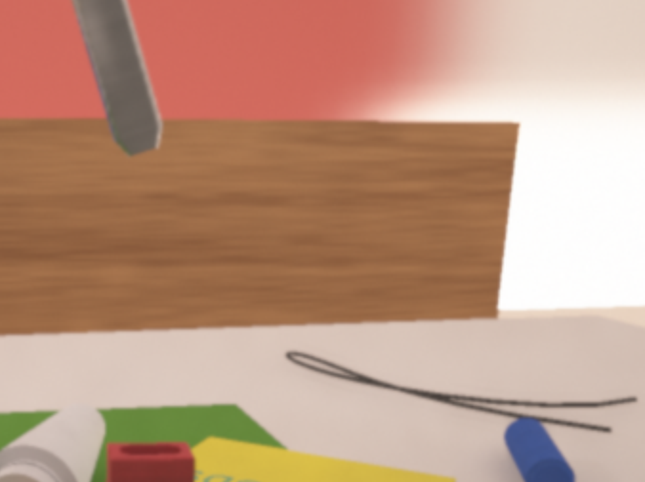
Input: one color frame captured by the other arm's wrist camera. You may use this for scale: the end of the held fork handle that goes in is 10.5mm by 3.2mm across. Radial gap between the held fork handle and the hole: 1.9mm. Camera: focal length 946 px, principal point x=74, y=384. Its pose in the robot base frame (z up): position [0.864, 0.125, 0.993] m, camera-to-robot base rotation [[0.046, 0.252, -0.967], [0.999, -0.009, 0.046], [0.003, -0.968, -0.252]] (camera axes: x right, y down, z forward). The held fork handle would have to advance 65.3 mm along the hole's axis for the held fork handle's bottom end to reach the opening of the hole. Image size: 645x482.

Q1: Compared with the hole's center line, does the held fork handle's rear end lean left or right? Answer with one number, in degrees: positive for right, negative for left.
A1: -17.8
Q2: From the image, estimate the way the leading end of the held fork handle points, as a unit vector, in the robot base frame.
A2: [-0.02, 0.31, -0.95]
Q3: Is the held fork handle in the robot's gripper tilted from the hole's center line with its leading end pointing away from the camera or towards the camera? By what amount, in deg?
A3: 3.4° away
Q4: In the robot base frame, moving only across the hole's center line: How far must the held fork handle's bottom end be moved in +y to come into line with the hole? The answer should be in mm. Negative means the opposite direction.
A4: 3.0
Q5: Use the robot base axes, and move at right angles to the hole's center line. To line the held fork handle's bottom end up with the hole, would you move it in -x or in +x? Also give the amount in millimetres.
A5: 1.2 mm -x
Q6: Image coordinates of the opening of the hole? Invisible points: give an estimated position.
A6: x=150, y=449
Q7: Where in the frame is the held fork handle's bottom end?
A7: x=143, y=151
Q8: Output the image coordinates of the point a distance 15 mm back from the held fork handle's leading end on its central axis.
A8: x=122, y=79
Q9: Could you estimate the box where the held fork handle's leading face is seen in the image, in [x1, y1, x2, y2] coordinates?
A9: [129, 147, 158, 156]
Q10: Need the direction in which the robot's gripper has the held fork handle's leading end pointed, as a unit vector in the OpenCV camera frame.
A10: [0.31, 0.91, 0.27]
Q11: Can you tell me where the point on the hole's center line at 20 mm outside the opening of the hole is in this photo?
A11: x=152, y=363
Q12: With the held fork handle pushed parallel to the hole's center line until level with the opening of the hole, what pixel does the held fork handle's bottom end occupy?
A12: x=137, y=451
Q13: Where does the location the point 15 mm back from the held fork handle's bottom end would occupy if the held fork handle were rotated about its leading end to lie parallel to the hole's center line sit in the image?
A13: x=145, y=75
